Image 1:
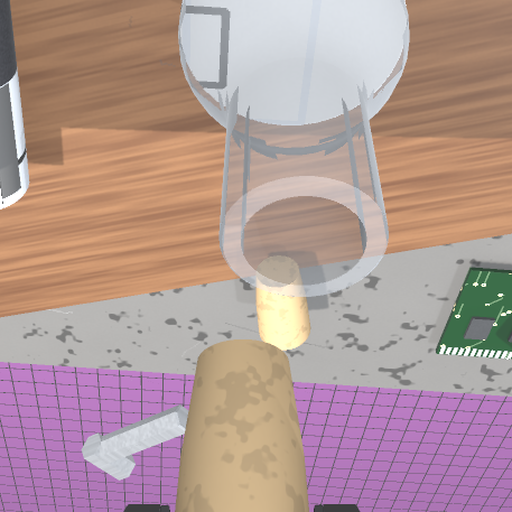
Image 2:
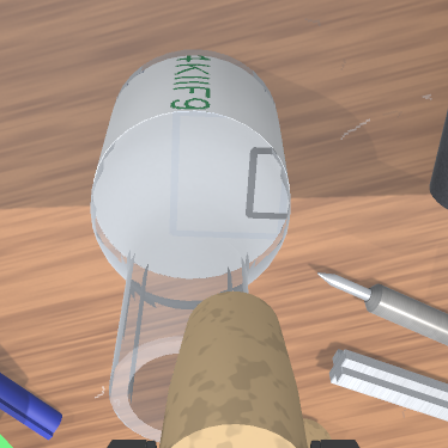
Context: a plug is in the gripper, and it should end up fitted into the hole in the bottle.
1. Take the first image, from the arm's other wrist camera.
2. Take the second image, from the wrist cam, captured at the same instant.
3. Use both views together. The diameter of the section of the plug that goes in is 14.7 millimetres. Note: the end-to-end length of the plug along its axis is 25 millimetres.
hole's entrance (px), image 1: [303, 243]
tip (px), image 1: [243, 363]
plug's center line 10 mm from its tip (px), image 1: [242, 437]
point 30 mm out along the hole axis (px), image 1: [316, 478]
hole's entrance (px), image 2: [181, 394]
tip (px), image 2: [233, 331]
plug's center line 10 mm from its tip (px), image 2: [233, 384]
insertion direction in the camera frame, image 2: [-0.03, -0.42, 0.91]
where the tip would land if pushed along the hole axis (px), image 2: [232, 301]
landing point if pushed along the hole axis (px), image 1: [244, 327]

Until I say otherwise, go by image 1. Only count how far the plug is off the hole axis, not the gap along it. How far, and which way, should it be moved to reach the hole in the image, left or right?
7.7 mm right

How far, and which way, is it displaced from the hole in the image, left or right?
7.7 mm left

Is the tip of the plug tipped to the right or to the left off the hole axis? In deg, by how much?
0.9 degrees left

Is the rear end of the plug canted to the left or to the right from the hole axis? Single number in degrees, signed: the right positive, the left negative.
0.9

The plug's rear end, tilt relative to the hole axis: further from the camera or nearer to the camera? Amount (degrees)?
6.1 degrees further

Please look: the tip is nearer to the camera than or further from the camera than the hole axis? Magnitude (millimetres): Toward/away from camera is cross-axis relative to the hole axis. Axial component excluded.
16.2 mm further

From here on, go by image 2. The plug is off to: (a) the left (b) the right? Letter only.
b

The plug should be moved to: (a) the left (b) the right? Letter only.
a

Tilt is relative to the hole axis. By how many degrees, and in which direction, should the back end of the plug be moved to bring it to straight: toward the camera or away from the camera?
6.0°, away from the camera

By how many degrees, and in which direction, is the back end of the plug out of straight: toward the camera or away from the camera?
6.0°, toward the camera

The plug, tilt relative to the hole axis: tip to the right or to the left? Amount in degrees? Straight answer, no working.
1.3 degrees right
